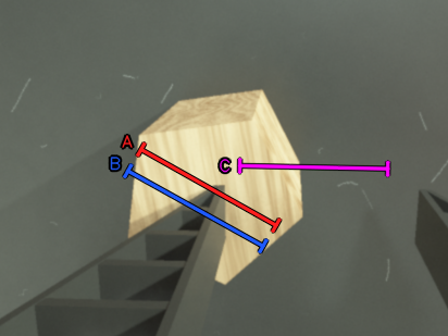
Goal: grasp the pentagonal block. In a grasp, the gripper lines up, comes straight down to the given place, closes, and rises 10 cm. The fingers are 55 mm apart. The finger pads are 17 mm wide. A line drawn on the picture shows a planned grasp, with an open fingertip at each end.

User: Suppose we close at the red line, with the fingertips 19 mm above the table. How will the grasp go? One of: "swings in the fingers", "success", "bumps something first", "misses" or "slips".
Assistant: success
